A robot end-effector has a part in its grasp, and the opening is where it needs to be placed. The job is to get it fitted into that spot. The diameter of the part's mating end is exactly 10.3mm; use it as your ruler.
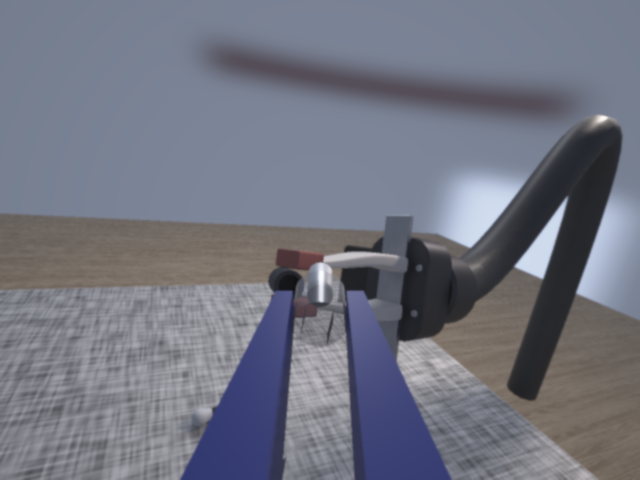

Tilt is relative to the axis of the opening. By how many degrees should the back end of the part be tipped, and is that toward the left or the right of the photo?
15°, toward the right.

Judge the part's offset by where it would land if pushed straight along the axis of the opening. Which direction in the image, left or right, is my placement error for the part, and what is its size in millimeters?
Right, 8 mm

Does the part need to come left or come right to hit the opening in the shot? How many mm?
Left, 8 mm

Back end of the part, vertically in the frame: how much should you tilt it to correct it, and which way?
25°, up

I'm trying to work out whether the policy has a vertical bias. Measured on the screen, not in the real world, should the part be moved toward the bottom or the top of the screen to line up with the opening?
Bottom
